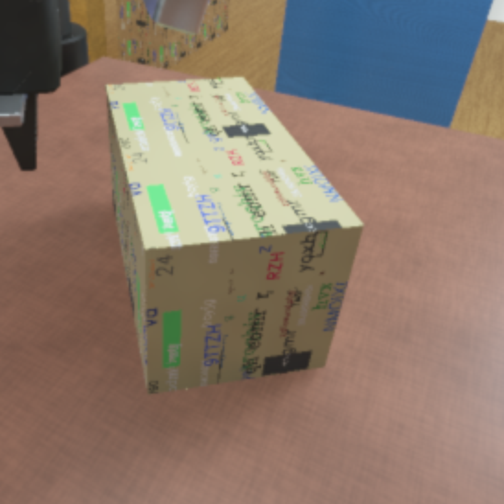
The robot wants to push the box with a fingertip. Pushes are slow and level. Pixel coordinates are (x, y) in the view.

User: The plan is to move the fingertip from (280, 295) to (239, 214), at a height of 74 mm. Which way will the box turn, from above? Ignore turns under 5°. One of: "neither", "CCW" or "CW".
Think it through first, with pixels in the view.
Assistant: In the view, it goes mostly up.
The center of mass is at (203, 210). Projected to the push's height, it's at (206, 151).
The push's line passes through the center of mass.
Pushing up, through the center of mass, slides it with almost no turn.
Answer: neither
